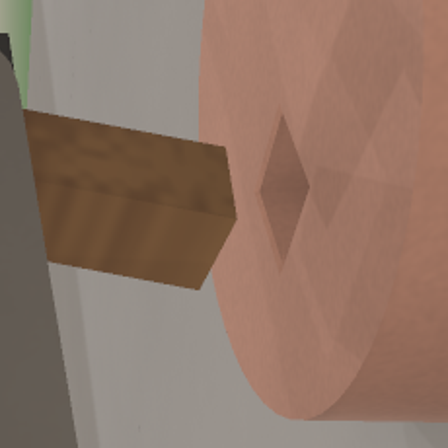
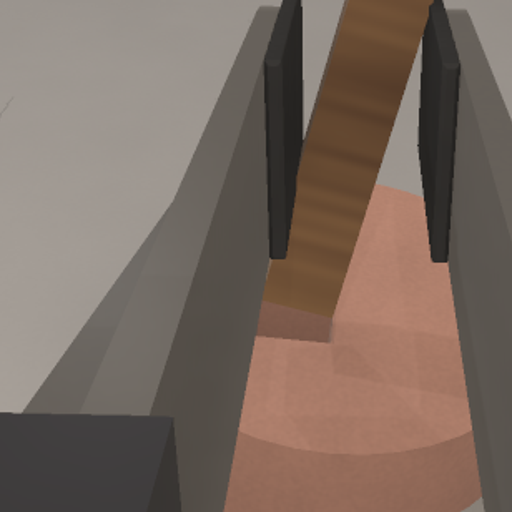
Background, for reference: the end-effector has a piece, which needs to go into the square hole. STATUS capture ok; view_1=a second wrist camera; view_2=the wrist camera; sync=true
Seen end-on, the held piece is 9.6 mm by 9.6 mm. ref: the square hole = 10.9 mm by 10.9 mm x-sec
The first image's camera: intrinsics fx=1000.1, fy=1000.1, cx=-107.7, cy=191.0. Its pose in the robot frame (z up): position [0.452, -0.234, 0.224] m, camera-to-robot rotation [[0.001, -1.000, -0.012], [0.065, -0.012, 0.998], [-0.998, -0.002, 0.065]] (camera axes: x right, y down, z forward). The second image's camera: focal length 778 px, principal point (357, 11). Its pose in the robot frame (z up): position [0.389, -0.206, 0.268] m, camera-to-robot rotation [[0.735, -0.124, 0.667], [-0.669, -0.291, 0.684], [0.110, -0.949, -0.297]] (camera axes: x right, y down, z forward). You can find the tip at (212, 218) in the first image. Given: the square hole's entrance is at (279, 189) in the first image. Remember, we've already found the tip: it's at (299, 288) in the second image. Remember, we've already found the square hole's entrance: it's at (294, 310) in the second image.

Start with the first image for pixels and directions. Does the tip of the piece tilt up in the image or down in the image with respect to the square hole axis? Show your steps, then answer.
Tip at (212, 218)
10 mm back along its center line: (106, 198)
If it were straight, that would be at (103, 218)
The difference has a component of 19.9 px up in the image
At about 10.77 px/mm, that's 19.9 / 10.77 = 1.8 mm
Its tail end leans asin(1.8 / 10) = 10° that way, so its tip points down in the image
Answer: Down
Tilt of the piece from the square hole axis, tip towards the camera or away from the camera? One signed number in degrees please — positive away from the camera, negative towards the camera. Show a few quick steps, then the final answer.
If it were straight, the piece would be seen about 76° from end-on
It's seen about 73° from end-on
Its tail end leans 76 - 73 = 3° towards the camera, so its tip points away from the camera
Answer: 3
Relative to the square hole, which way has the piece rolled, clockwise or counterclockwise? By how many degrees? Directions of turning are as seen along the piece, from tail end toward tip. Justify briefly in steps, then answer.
Across its tip, its midline runs from (195, 253) to (231, 181)
Matched to the square hole, that would run from (195, 253) to (231, 181)
So it's rolled about 0°
Answer: 0°
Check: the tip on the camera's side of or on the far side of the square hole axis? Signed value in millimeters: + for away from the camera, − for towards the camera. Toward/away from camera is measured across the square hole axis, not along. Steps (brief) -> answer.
The first image: tip at (212, 218), square hole at (279, 189)
The second image: tip at (299, 288), square hole at (294, 310)
Let g be the gap along the axis, d the offset away from the first image's camera, and s the offset downward in the first image
s ≈ 2.8 mm
In the first image it looks 5.8 mm out along the axis: 0.95 g + 0.3 d = 5.8
In the second image it looks 0.2 mm across the axis (right is positive): -0.68 d - 0.73 s = 0.2
Solving: g = 7.1 mm, d = -3.3 mm
Answer: -3.3
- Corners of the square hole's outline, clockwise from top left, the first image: (279, 108), (307, 186), (280, 270), (255, 191)
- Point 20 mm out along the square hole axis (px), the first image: (67, 189)
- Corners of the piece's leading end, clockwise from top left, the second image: (268, 260), (334, 277), (332, 318), (260, 299)
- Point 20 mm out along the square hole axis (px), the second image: (307, 186)
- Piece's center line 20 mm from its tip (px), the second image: (339, 154)
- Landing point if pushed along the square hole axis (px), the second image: (294, 331)
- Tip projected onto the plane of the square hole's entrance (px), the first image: (291, 218)
